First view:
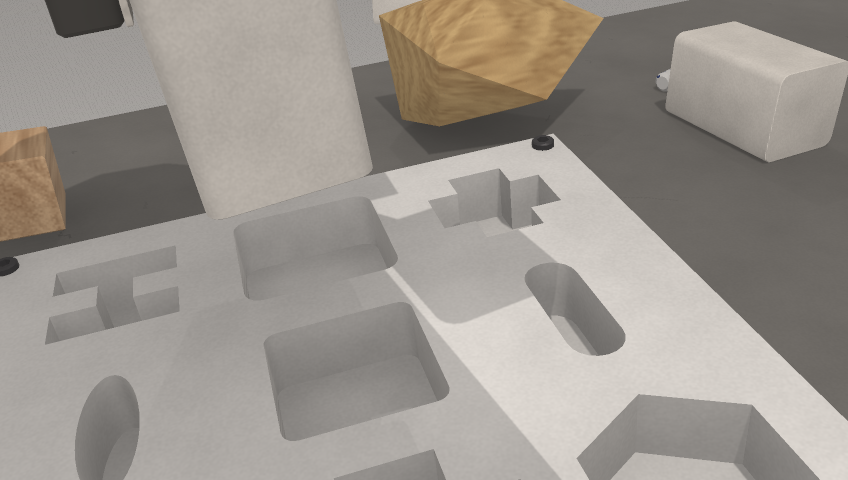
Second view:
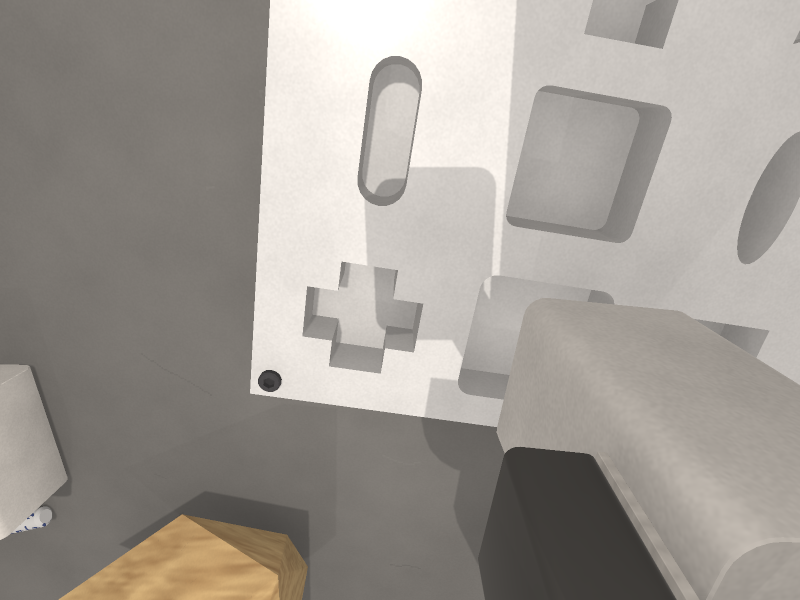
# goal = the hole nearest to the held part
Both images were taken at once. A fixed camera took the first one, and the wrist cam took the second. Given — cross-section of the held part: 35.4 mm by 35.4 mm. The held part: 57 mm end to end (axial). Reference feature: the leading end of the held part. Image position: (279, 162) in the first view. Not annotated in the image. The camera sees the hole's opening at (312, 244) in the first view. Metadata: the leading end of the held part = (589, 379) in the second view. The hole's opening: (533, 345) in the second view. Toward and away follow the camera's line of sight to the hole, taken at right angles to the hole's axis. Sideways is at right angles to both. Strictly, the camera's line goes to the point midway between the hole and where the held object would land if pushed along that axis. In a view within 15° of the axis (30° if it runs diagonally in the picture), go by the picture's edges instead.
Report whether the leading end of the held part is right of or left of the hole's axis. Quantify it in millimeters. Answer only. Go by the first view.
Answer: Left, 3.3 mm
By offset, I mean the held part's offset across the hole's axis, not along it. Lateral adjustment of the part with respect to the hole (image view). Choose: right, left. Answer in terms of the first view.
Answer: Right
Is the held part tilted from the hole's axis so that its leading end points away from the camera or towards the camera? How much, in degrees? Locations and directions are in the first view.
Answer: 0 degrees
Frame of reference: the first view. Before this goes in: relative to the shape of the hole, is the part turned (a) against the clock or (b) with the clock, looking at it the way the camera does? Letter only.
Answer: a
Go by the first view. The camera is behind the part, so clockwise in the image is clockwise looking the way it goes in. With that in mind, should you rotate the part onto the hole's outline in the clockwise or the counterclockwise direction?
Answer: Rotate it in the clockwise direction.
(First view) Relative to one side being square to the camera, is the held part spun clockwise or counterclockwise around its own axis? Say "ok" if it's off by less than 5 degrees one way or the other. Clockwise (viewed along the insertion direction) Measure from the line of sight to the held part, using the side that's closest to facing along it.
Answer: ok
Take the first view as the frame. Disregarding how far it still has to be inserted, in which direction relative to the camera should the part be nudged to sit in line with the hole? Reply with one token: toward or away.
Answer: away
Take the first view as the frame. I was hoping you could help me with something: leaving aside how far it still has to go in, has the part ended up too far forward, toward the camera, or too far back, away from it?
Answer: forward
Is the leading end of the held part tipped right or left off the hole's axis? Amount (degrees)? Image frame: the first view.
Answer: Right, 3 degrees
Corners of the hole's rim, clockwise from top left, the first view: (231, 225), (367, 193), (402, 265), (245, 304)
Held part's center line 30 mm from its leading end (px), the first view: (242, 31)
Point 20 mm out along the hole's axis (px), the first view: (296, 172)
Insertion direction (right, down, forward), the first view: [0.10, 0.83, 0.54]
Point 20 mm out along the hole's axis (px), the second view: (556, 384)
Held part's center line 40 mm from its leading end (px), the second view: (719, 536)
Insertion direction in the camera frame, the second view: [0.00, -0.36, 0.93]
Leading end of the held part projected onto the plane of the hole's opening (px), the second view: (551, 329)
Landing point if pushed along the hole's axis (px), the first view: (301, 259)
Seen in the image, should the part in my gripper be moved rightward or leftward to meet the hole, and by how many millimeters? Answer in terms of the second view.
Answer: Leftward, 6.4 mm
